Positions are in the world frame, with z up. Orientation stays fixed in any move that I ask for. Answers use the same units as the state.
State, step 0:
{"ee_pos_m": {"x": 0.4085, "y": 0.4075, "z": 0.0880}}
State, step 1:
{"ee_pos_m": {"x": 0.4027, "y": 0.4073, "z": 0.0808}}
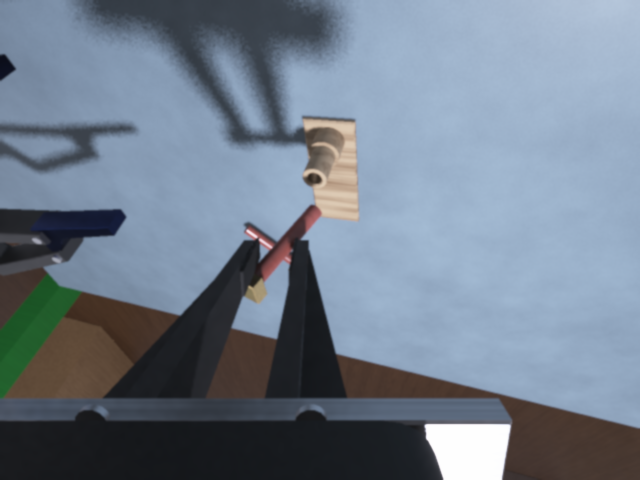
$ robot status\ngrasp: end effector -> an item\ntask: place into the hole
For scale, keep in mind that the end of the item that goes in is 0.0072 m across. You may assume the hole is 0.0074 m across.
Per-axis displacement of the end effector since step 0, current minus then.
{"x": -0.0058, "y": -0.0002, "z": -0.0072}
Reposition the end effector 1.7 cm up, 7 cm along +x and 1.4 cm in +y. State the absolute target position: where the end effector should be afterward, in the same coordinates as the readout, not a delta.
{"x": 0.4727, "y": 0.4213, "z": 0.0978}
